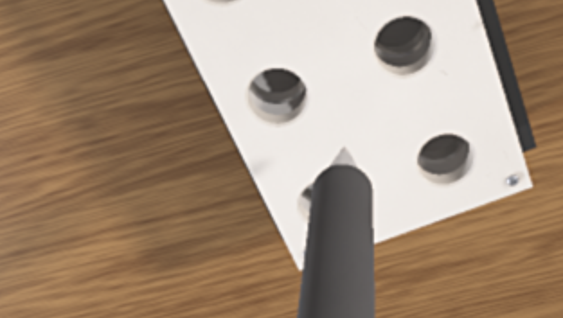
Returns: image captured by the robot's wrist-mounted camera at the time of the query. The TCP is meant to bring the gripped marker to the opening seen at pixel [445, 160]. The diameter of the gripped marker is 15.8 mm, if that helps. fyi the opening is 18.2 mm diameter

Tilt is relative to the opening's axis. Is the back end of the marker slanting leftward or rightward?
It slants leftward.

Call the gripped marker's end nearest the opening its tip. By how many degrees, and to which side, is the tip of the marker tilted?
5° to the right

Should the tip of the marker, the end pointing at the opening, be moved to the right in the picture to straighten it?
No

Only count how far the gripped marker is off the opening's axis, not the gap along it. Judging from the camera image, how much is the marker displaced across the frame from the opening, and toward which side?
28.4 mm toward the left

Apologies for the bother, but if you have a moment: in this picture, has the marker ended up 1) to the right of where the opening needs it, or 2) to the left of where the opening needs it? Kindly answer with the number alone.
2

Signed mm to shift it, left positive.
-28.4 mm

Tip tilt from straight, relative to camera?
4° away from the camera.

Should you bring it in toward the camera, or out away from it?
Out away from it

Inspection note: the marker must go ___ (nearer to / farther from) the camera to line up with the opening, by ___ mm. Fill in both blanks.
Farther from, 26.0 mm

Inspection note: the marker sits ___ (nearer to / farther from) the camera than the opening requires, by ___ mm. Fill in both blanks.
Nearer to, 26.0 mm
